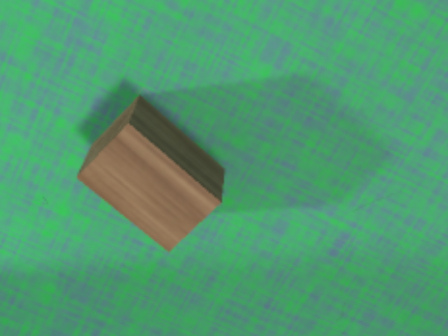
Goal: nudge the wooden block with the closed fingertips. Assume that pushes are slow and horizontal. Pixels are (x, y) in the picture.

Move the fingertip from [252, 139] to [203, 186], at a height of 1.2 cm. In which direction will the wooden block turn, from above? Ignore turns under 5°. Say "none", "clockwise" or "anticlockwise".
clockwise
